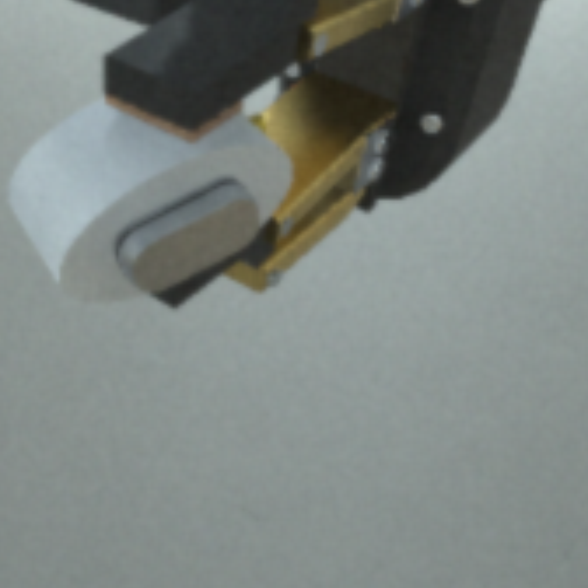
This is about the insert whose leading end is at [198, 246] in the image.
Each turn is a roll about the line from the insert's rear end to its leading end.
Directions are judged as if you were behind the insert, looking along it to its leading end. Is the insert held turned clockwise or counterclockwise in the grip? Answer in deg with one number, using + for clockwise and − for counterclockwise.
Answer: 16.4

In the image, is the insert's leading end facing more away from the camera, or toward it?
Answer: Toward
